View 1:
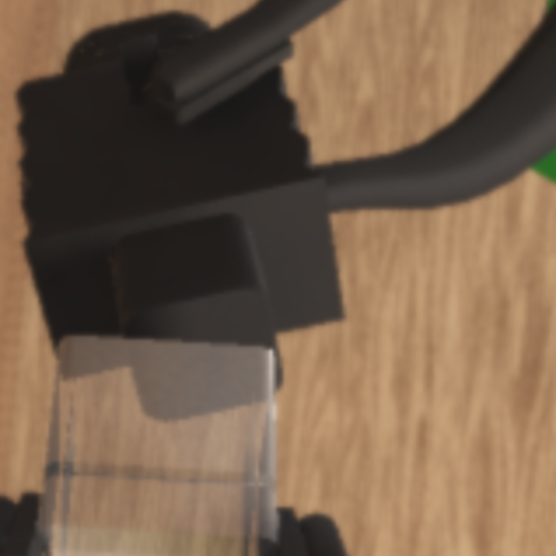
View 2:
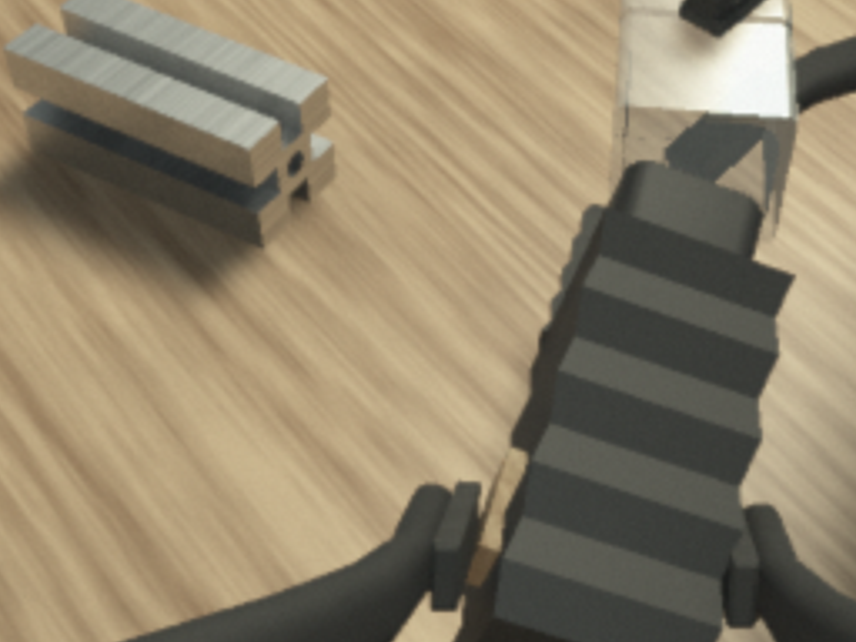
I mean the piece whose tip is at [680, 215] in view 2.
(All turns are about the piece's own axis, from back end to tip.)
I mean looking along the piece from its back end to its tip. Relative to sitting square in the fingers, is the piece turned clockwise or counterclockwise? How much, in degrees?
clockwise, 12.7°
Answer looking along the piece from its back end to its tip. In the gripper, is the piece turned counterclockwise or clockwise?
clockwise
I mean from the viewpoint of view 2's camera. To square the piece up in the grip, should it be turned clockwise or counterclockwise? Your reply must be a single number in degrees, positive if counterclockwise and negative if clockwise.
12.7
